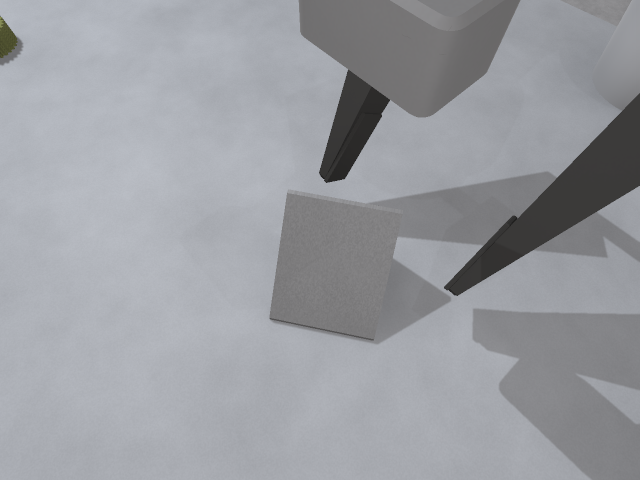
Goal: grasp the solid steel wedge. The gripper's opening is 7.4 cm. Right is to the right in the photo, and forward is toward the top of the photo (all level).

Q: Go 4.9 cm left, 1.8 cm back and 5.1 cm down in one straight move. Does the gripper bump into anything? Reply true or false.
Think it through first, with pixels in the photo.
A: Path of the gripper's tip: (388, 228) to (290, 296)
Height above the table: 2.3 cm to -2.8 cm
After 2.7 cm, a finger hits the table at (308, 206).
Answer: true
